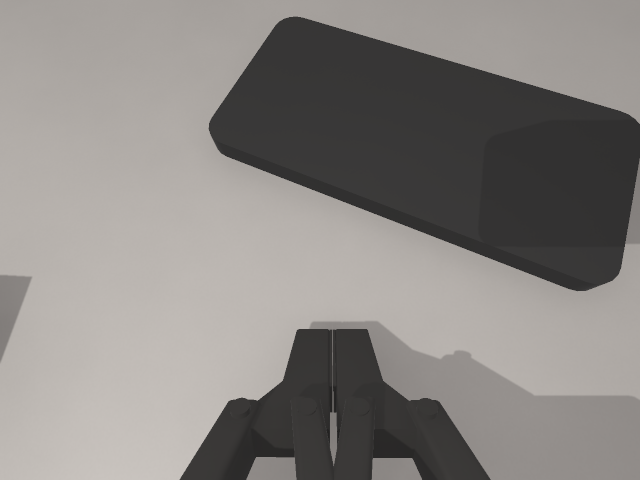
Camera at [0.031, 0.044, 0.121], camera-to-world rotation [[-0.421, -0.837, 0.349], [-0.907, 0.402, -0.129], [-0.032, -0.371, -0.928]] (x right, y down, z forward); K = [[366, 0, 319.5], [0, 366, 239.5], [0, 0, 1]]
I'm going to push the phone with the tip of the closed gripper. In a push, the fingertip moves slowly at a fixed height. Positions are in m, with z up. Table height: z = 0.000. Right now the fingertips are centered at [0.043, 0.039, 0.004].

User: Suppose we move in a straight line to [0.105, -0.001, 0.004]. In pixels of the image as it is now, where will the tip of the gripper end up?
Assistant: [354, 144]

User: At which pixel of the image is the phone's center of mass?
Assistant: [417, 134]

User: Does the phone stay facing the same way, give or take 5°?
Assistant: No.
